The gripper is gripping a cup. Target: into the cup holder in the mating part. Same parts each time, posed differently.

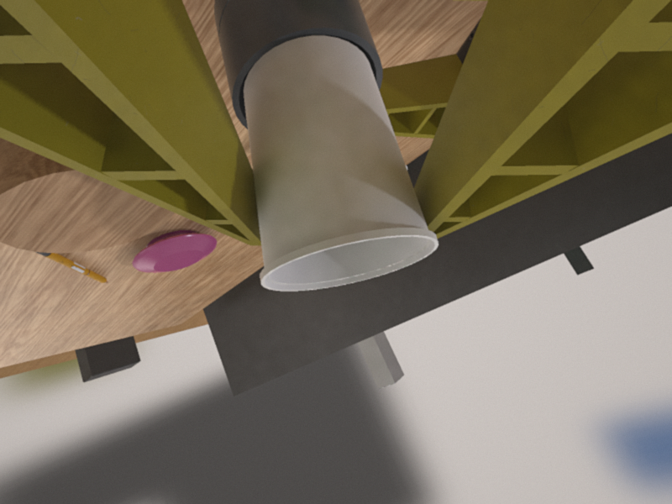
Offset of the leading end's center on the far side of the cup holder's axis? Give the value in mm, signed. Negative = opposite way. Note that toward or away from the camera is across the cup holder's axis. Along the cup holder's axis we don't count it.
-3.6

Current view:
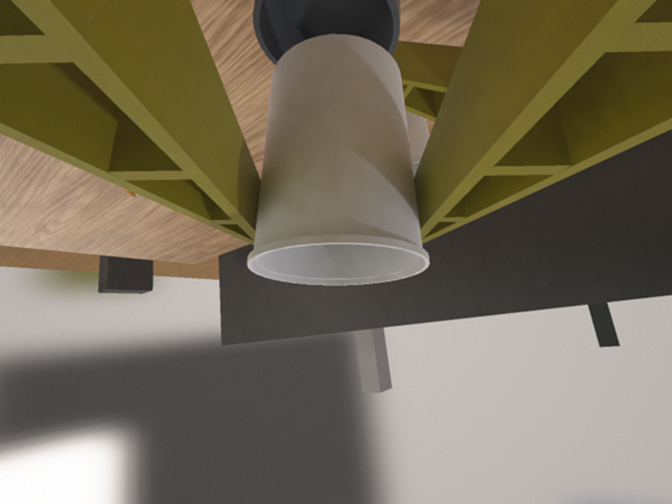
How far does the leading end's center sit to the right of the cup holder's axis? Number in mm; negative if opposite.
5.2
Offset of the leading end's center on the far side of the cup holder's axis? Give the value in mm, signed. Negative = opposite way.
-2.2
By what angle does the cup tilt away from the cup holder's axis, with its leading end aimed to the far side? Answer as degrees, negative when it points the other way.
1

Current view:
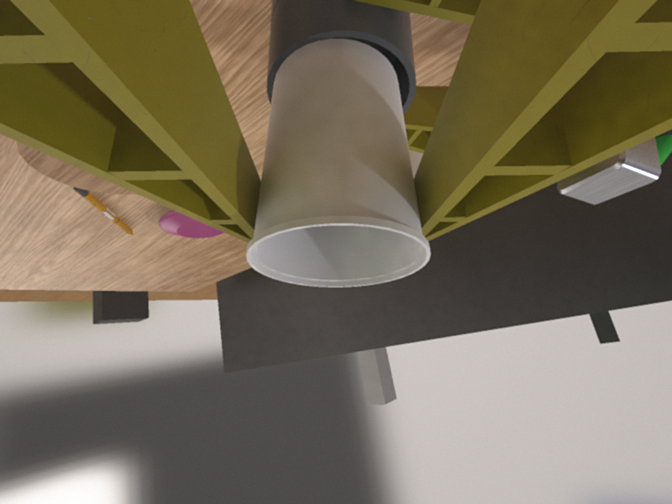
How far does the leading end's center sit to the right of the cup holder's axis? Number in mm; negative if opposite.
-2.0
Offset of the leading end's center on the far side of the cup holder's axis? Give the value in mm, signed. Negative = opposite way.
-2.4
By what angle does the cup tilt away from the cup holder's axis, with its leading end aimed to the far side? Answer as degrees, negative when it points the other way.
5
